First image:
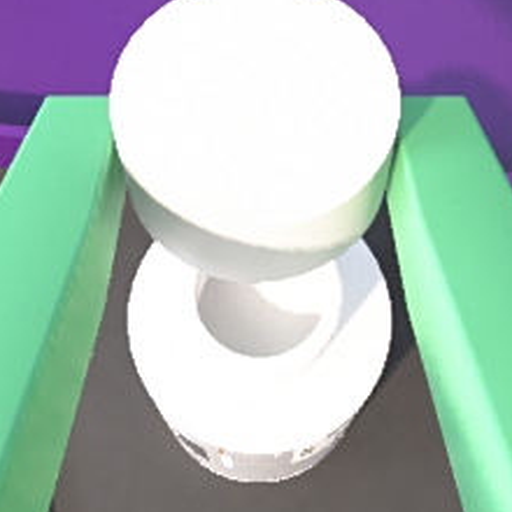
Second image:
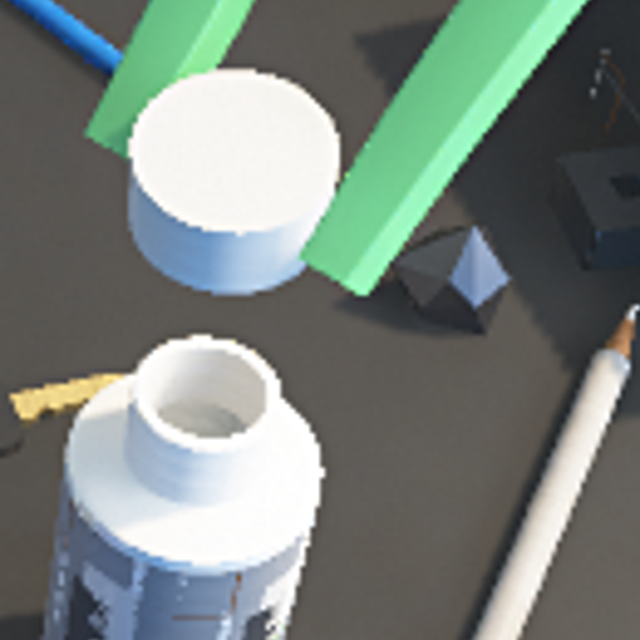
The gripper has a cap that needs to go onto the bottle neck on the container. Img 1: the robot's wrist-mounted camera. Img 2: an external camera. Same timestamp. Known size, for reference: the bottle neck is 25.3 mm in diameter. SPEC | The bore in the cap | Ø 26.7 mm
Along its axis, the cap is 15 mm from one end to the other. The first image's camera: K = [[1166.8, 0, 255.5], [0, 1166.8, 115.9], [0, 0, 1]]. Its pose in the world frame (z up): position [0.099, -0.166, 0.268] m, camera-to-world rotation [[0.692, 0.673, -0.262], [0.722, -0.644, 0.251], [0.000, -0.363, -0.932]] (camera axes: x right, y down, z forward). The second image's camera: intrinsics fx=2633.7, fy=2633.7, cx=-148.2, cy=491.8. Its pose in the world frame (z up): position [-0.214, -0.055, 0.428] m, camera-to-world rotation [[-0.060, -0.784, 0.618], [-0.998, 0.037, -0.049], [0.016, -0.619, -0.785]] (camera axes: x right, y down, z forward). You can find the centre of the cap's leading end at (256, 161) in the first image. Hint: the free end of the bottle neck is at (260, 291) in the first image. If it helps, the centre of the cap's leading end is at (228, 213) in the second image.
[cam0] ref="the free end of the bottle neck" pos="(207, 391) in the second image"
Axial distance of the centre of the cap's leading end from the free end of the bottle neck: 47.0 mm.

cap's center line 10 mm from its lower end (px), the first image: (255, 120)

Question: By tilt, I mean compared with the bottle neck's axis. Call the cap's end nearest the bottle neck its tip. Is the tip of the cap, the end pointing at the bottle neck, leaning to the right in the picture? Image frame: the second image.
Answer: Yes

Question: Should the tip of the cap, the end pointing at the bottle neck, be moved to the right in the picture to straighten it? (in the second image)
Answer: No
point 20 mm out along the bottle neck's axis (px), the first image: (260, 258)

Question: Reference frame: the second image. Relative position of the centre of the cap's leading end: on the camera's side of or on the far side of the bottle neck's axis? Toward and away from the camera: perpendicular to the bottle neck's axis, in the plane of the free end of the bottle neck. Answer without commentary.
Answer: camera's side

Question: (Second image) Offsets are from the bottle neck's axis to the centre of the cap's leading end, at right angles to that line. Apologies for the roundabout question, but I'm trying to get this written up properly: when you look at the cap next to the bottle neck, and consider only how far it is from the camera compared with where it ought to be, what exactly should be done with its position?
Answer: Move it farther from the camera

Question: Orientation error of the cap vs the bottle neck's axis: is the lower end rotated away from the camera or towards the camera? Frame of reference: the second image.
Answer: away

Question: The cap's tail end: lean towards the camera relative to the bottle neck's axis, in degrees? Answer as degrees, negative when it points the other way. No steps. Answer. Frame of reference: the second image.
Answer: 7
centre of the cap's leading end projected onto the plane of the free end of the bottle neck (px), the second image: (192, 410)
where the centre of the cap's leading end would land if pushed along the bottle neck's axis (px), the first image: (256, 260)
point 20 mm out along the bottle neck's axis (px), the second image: (221, 312)
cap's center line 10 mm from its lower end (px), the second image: (232, 172)
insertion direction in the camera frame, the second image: [-0.02, 0.62, 0.78]

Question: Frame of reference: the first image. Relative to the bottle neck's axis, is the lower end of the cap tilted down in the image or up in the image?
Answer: down
